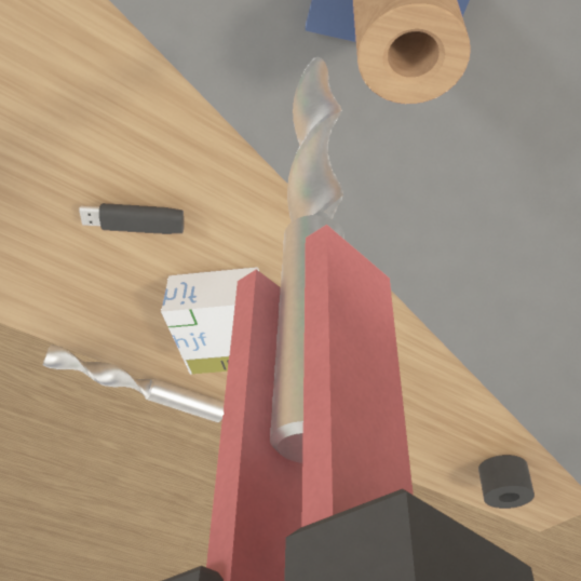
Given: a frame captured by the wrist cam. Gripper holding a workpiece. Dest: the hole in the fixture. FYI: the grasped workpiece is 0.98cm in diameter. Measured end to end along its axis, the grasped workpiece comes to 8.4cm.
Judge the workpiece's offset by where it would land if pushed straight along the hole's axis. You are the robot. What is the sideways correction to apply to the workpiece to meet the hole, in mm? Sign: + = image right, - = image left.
+21 mm
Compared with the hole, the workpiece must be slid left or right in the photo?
Right
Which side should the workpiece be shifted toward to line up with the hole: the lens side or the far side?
the far side
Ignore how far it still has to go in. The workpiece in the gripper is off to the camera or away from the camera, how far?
To the camera, 3 mm.
